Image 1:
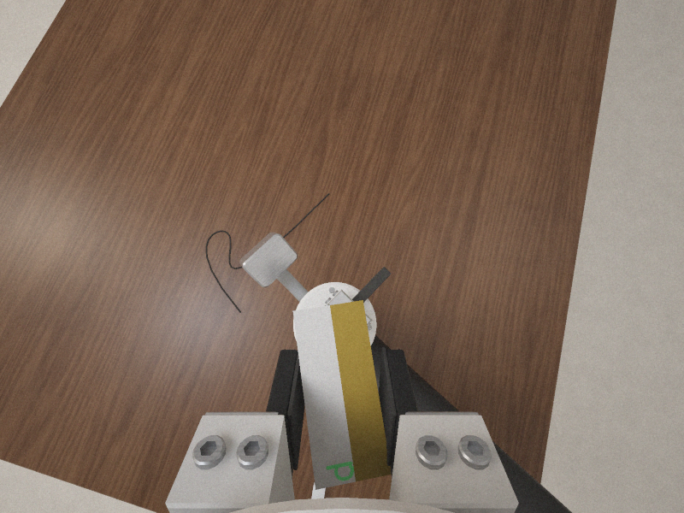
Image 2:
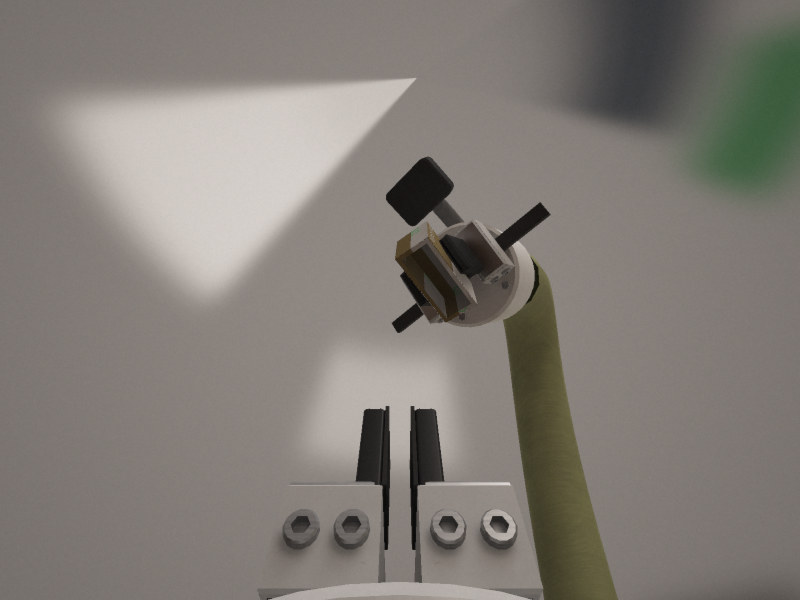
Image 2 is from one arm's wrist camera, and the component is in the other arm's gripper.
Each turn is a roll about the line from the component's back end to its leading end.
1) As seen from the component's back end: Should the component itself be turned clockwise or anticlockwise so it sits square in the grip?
clockwise
